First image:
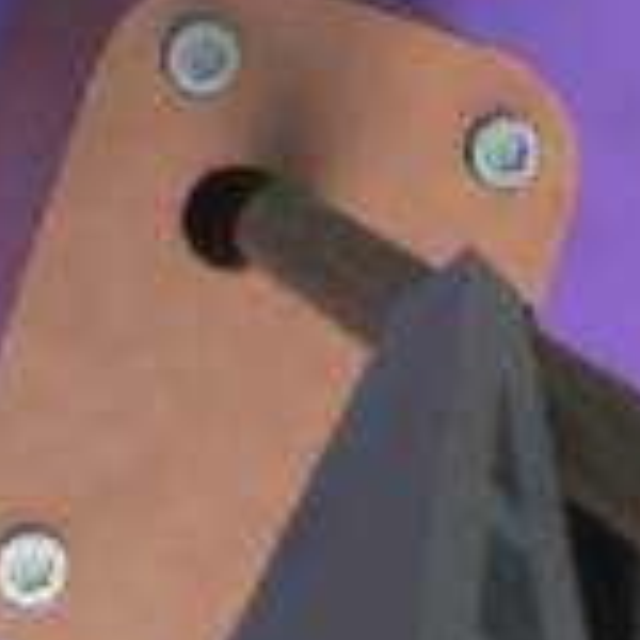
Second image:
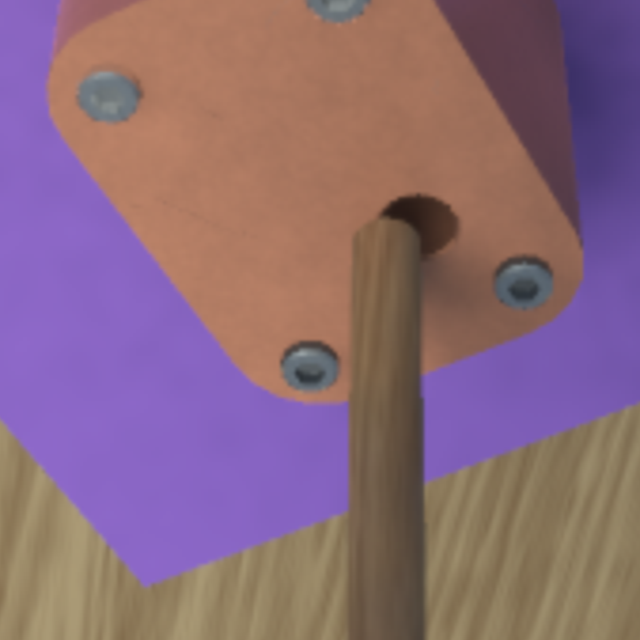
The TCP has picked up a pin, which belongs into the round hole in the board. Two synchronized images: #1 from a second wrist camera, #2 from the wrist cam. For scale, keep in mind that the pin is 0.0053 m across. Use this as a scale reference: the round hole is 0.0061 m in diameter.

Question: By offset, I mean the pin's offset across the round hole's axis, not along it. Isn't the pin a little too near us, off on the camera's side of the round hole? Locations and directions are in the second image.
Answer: No
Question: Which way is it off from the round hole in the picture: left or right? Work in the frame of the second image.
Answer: Left
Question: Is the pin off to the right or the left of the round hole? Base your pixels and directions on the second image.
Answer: It's off to the left.
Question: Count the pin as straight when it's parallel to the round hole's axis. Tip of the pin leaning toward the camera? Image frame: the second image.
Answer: Yes
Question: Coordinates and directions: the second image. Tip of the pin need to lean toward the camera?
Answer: No
